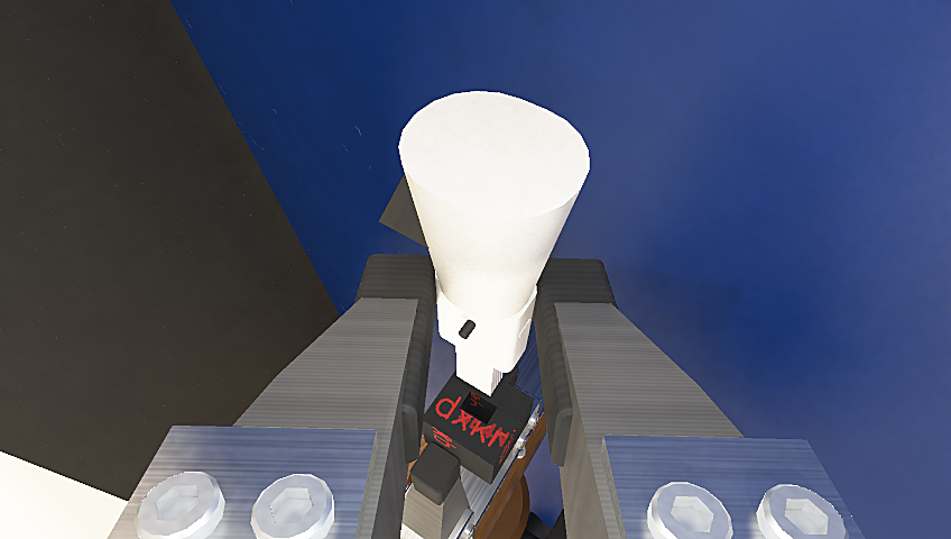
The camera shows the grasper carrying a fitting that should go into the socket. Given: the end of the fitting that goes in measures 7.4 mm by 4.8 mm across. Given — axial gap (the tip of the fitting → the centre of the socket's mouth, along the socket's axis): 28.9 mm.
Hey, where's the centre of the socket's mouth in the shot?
[478, 407]

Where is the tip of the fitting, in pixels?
[480, 376]

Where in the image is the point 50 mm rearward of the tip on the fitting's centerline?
[491, 195]

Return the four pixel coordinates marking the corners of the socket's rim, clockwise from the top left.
[470, 390], [497, 407], [486, 425], [459, 407]

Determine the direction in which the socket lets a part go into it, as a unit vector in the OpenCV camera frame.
[-0.01, 0.57, 0.82]

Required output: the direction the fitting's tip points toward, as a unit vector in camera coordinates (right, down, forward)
[-0.02, 0.57, 0.82]

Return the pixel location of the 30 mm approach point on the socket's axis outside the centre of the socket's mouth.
[481, 351]

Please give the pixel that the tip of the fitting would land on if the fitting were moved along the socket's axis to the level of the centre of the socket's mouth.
[477, 427]

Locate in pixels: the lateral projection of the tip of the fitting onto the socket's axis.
[481, 353]

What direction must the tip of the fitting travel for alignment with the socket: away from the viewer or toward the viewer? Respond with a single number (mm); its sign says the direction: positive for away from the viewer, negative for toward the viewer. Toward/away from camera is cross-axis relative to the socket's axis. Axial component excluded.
4.7

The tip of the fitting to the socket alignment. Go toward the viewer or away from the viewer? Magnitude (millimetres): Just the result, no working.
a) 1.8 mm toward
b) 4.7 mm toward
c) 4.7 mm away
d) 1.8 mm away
c

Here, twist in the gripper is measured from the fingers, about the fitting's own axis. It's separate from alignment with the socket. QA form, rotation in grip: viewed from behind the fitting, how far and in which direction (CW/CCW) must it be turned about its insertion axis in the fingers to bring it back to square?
31.4° CCW

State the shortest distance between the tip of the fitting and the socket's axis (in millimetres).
4.7 mm
